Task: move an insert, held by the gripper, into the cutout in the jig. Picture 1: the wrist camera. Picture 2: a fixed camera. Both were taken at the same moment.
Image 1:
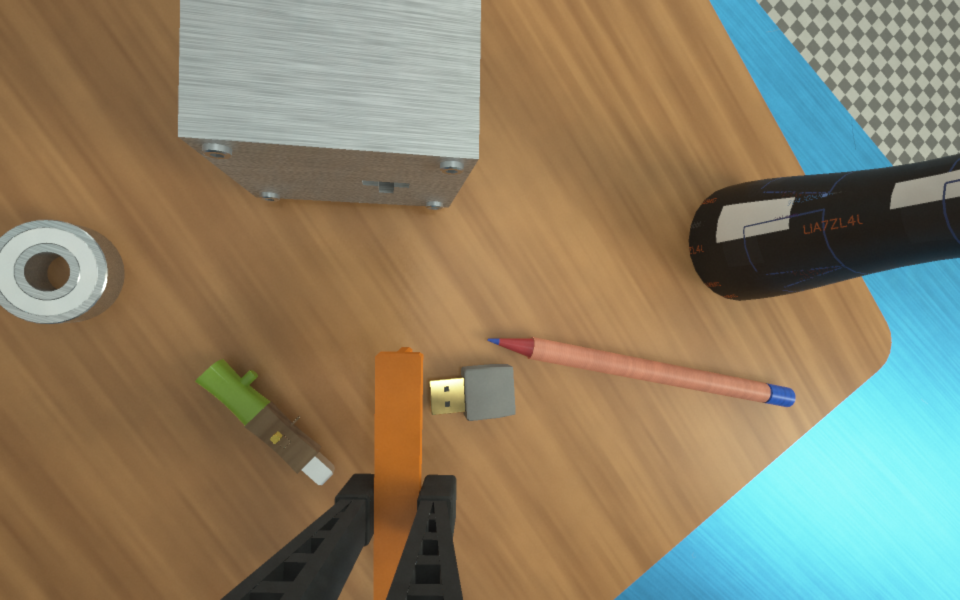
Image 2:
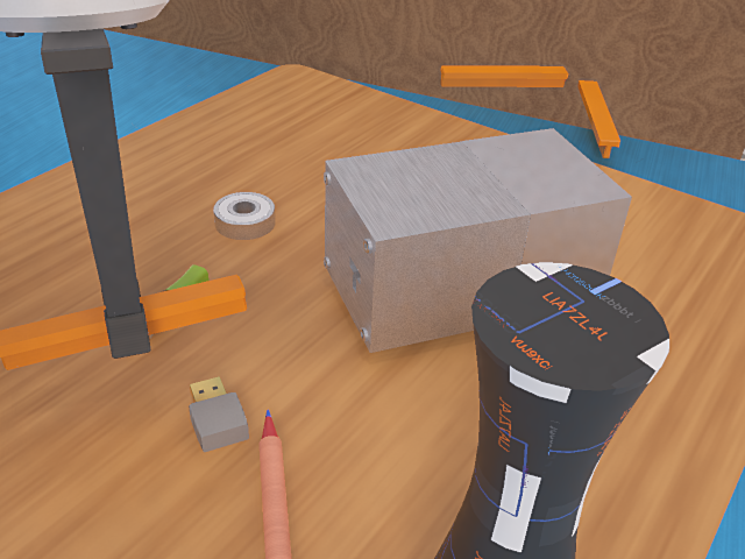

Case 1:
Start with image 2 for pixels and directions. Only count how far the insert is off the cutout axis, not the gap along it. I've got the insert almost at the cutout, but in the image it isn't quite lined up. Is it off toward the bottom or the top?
top
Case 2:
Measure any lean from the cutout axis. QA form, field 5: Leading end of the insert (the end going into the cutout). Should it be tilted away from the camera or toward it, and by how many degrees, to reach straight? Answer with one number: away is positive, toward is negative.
2.3°
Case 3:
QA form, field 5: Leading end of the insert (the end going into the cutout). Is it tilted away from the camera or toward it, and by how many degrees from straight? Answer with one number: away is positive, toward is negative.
-2.3°
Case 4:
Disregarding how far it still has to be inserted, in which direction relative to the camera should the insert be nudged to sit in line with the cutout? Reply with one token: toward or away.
away
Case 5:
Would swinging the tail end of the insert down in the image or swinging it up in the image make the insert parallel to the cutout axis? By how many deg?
3.2° up
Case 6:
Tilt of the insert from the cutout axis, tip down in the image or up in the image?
up
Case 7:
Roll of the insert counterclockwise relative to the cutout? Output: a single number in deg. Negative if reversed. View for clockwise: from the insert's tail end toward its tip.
11.7
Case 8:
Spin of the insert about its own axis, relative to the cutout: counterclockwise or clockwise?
counterclockwise
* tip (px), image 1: (402, 350)
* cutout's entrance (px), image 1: (386, 187)
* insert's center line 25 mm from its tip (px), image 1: (401, 438)
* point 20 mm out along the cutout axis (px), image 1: (385, 256)
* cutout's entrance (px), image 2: (354, 278)
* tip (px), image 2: (244, 294)
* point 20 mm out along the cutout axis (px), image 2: (307, 286)
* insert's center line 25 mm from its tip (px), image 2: (178, 310)
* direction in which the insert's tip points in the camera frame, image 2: [0.94, -0.23, 0.25]
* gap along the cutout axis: 46.3 mm
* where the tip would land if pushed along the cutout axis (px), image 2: (359, 273)
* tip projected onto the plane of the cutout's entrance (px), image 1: (404, 183)
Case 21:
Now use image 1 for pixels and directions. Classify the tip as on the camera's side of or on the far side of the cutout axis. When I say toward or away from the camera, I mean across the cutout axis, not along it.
camera's side
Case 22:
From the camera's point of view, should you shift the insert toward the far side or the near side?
The far side
